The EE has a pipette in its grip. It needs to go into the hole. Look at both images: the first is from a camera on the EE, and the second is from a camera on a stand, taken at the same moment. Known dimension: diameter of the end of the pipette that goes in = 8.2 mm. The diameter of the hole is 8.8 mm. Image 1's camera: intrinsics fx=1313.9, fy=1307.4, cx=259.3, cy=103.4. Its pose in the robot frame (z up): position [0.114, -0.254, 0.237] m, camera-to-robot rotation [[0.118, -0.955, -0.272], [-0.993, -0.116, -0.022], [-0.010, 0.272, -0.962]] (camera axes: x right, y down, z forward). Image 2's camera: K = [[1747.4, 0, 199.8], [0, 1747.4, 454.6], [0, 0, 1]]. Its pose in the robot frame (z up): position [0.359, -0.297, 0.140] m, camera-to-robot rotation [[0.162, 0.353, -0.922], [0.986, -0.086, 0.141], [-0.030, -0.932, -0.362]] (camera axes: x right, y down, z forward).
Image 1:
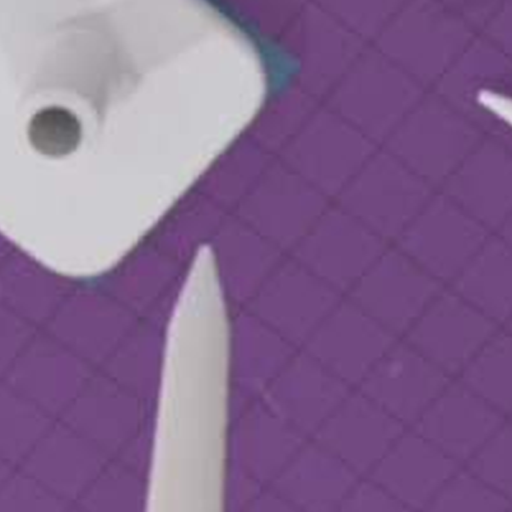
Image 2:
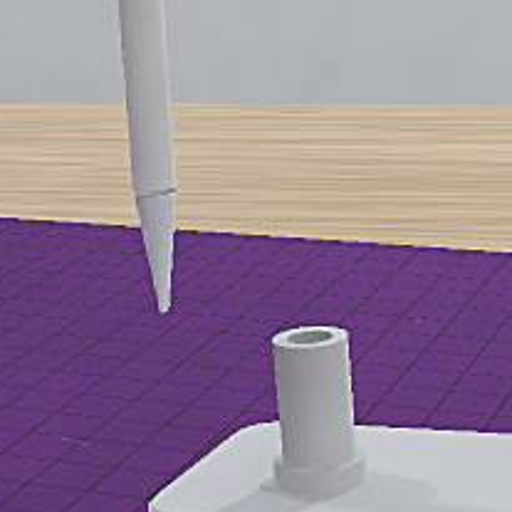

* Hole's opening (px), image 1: (54, 132)
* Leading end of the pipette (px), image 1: (205, 250)
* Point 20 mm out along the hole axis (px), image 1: (40, 180)
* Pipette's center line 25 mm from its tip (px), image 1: (198, 335)
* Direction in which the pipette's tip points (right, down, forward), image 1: [0.00, -0.38, 0.93]
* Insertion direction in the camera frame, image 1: [-0.05, -0.32, 0.95]
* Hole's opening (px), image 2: (309, 337)
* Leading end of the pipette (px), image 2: (164, 311)
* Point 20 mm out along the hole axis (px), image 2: (301, 233)
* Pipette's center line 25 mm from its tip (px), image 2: (154, 183)
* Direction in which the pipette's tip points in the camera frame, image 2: [0.07, 0.96, 0.26]
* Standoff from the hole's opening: 5 mm
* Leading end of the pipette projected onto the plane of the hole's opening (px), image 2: (166, 334)
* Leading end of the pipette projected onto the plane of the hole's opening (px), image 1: (205, 237)

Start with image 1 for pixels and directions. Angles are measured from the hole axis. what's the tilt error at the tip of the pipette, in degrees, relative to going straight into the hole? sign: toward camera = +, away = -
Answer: +4°

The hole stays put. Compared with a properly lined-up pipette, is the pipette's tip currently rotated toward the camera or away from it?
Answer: The tip is rotated 4° toward the camera.

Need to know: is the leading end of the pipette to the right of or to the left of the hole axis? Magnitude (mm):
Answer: Right, 26 mm

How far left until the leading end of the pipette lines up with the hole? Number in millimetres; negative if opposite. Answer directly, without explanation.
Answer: +26

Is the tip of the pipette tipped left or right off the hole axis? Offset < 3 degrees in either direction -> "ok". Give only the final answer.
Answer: ok

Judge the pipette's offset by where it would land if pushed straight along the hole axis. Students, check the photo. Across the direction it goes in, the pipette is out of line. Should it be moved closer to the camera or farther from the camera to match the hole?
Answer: Closer

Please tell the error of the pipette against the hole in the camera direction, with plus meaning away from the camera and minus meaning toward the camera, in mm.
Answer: +15 mm
